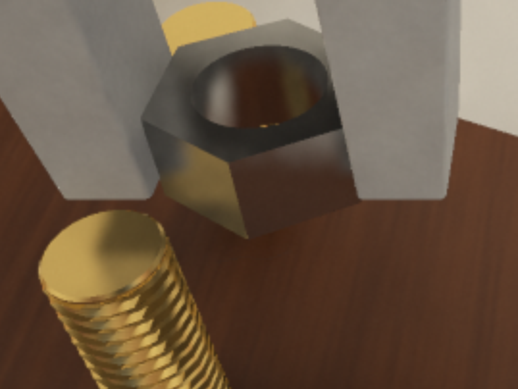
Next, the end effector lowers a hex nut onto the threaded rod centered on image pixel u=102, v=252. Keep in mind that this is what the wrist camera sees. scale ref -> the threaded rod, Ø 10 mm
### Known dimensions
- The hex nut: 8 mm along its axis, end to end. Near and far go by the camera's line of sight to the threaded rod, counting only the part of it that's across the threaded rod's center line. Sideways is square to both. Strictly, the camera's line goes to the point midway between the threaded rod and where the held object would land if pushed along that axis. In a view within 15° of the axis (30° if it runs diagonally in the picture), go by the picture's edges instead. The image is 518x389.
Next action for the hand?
Tilt the hex nut's tail end 2.9 deg to the left, pivoting on its lower end. Shift the hex nut 15.1 mm to the left and 2.4 mm toward the viewer. Then slide it straight on.
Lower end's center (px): (277, 163)
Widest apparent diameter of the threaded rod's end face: 133 px
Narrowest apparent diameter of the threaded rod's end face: 84 px
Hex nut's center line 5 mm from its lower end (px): (267, 118)
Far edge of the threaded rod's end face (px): (90, 213)

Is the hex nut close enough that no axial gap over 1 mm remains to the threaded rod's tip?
Yes
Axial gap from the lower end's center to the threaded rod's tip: 0.6 mm
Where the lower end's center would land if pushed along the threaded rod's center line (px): (279, 168)
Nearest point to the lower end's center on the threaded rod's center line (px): (99, 247)
